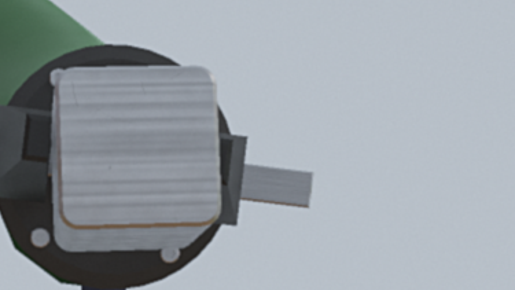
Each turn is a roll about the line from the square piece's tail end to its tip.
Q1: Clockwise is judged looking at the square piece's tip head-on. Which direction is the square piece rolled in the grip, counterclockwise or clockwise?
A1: Counterclockwise
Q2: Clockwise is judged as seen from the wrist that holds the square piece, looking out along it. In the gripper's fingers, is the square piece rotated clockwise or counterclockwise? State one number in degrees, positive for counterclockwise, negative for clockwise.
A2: -9
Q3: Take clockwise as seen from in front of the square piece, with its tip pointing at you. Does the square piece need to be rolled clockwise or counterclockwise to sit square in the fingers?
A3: Clockwise
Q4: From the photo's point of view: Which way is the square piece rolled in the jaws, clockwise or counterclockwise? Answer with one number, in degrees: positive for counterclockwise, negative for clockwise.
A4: 9
